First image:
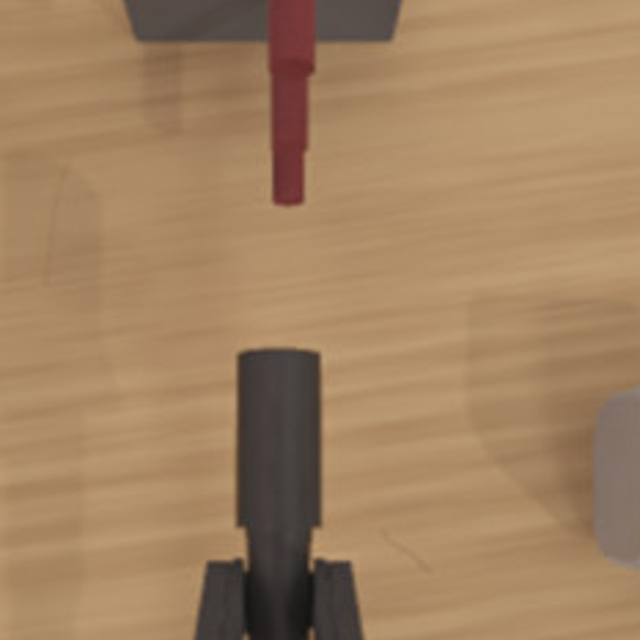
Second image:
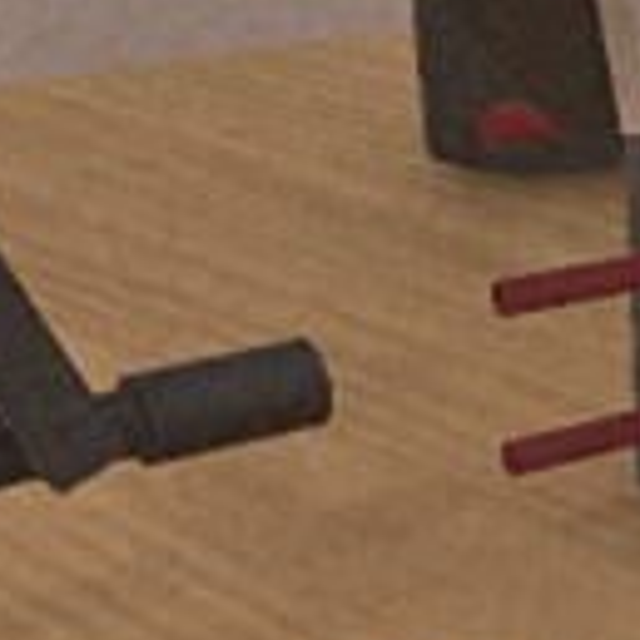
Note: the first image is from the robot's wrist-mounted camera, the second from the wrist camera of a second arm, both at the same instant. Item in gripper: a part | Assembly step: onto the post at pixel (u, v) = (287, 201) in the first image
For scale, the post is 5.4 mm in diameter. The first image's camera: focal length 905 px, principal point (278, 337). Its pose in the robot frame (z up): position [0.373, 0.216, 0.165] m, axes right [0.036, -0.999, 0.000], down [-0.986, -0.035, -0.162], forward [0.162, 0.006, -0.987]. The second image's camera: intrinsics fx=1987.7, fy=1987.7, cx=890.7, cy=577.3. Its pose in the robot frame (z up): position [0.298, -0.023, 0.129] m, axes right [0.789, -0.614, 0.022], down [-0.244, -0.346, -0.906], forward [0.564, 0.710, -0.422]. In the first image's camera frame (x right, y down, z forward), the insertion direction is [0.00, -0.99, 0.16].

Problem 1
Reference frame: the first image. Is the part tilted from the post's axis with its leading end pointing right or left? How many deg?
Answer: 0°
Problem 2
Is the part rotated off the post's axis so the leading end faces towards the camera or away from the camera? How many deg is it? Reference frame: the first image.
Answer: Towards, 1°
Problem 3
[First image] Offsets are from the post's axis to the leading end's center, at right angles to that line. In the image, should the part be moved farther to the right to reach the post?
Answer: Yes
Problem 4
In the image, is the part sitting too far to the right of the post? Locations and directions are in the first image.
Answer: No
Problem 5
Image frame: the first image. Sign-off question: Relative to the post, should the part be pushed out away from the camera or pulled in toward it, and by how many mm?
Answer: Out away from the camera, 17.0 mm
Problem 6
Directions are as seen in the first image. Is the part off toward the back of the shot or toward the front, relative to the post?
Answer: Toward the front
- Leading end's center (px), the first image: (278, 353)
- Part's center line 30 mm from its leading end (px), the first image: (278, 576)
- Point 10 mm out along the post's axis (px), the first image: (288, 261)
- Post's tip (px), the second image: (510, 459)
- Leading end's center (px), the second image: (313, 381)
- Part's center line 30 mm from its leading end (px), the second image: (83, 433)
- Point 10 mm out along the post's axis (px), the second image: (446, 475)
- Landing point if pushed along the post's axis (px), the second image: (497, 342)
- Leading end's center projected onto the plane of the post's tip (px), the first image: (278, 164)
